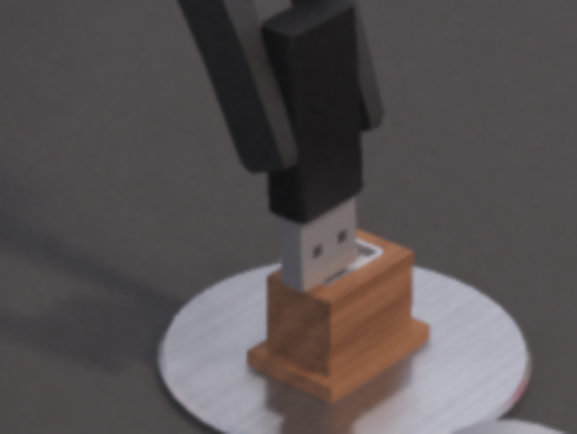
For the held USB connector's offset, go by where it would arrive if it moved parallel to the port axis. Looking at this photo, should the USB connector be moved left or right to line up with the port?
It should be moved right.
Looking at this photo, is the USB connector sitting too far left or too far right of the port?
It's sitting too far left.
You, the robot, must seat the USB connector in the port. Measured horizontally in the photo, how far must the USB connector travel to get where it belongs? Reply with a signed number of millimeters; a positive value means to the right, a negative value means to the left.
+3 mm
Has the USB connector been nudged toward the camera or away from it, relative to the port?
Toward it
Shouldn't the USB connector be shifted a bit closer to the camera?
No
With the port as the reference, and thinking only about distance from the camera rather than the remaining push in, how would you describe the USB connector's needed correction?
Further from the camera
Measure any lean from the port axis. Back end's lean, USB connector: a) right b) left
b
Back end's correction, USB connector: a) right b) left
a
